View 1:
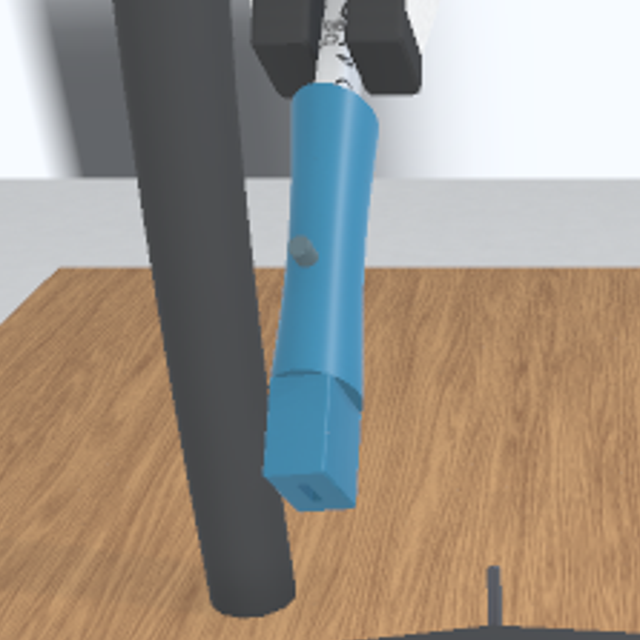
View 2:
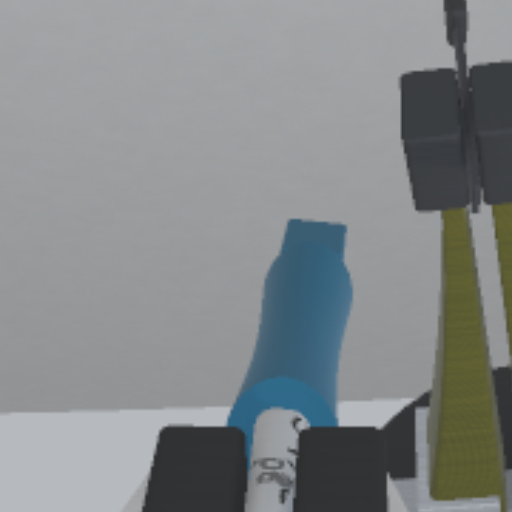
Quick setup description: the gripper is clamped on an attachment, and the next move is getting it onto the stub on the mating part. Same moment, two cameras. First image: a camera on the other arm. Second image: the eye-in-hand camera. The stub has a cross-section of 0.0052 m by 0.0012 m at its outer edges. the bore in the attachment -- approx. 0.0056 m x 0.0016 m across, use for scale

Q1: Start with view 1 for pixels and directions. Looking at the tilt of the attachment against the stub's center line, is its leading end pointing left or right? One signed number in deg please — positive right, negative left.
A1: -3

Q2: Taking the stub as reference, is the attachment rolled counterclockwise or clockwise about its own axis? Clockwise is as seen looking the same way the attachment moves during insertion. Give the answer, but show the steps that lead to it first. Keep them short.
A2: Across its leading end, its midline runs from [280, 495] to [341, 491]
Matched to the stub, that would run from [278, 494] to [342, 492]
So it's rolled about 6° clockwise
Answer: clockwise

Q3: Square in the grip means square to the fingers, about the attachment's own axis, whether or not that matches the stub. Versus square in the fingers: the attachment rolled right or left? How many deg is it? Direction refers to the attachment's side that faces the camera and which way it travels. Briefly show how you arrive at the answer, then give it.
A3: Across its leading end, its midline runs from [280, 495] to [341, 491]
Square in the fingers, that would run from [278, 494] to [342, 492]
So it's rolled about 6° left
Answer: left, 6°

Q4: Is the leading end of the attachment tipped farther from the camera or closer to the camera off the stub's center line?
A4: closer
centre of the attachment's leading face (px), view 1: [310, 493]
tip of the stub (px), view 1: [494, 565]
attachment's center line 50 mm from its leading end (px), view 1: [332, 167]
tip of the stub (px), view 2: [476, 201]
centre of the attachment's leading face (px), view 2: [313, 261]
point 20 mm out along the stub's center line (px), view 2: [485, 291]
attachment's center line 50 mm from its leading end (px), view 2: [286, 411]
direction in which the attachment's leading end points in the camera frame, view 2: [0.03, -0.28, 0.96]
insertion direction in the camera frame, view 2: [0.00, -0.61, 0.80]
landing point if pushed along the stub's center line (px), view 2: [315, 220]
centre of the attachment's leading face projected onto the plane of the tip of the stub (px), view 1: [311, 566]

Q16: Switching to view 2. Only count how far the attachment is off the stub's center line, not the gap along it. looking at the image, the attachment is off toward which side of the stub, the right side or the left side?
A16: the left side

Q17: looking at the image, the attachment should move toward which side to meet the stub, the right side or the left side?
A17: the right side

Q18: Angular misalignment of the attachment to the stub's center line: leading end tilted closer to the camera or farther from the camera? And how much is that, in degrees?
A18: farther, 21°

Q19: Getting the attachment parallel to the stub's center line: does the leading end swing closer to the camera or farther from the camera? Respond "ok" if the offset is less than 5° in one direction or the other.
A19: closer
